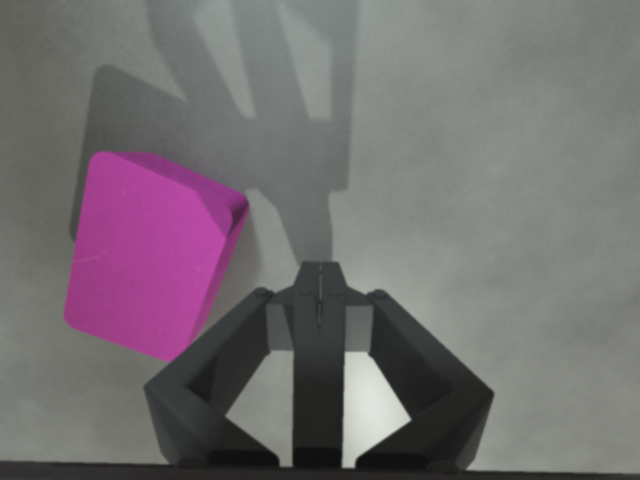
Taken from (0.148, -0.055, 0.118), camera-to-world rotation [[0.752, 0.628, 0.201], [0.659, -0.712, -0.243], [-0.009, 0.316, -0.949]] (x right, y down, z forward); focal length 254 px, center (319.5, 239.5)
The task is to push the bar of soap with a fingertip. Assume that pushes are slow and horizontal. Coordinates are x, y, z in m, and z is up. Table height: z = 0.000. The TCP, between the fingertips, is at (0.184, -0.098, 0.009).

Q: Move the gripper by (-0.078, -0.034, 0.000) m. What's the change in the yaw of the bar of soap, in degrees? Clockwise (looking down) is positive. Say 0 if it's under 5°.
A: -43

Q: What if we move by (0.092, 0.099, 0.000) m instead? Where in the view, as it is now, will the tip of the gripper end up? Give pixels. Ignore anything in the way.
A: (615, 252)

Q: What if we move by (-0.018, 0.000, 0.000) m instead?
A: (290, 255)

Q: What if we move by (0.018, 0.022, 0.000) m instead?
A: (379, 271)

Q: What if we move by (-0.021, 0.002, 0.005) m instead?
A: (287, 252)
